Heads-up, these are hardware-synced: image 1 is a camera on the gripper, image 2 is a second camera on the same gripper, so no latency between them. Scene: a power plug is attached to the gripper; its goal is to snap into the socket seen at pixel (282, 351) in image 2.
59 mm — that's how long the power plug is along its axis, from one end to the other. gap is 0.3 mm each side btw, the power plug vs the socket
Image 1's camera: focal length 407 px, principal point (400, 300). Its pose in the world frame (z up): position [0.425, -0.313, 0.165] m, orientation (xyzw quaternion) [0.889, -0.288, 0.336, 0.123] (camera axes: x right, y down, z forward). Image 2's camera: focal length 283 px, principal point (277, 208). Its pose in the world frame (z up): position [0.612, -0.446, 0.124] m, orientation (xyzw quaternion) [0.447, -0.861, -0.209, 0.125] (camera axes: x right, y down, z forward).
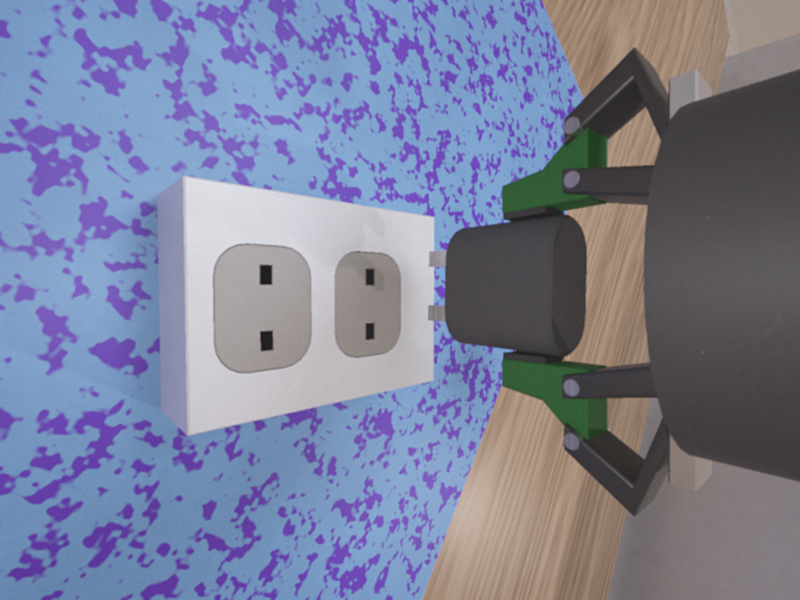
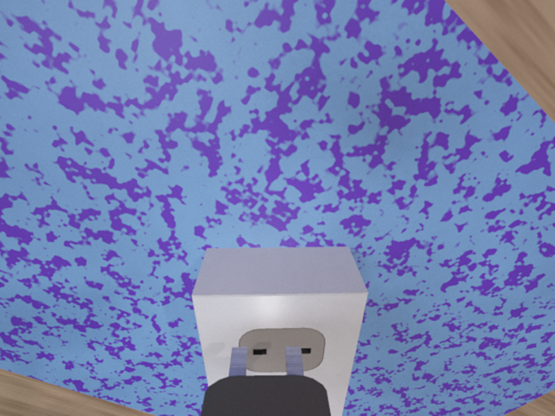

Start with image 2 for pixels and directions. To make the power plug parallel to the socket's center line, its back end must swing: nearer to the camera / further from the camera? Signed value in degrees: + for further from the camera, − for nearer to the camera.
0.0

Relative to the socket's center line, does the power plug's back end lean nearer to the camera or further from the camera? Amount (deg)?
0.0 deg
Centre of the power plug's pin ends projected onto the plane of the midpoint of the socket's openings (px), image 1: (408, 286)
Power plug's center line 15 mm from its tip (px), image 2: (266, 385)
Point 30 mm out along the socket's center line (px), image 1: (422, 307)
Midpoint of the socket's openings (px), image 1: (370, 304)
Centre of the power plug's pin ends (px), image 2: (266, 348)

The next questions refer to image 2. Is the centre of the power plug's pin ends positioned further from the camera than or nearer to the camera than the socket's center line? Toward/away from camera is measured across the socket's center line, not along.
Nearer

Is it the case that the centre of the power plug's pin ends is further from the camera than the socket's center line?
No
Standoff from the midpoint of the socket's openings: 13.6 mm
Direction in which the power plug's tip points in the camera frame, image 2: [-0.03, -0.47, 0.88]
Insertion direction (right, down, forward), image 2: [-0.03, -0.47, 0.88]

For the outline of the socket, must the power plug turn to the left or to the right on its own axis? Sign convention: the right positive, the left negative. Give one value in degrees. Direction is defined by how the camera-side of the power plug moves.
-1.2
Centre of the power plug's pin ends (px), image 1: (430, 286)
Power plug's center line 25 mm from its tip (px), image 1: (480, 286)
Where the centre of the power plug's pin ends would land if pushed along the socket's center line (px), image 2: (266, 322)

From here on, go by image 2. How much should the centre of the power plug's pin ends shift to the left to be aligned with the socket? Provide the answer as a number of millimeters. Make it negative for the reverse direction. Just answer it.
-7.0

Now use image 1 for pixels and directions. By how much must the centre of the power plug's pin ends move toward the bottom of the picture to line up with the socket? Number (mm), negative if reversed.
+8.0
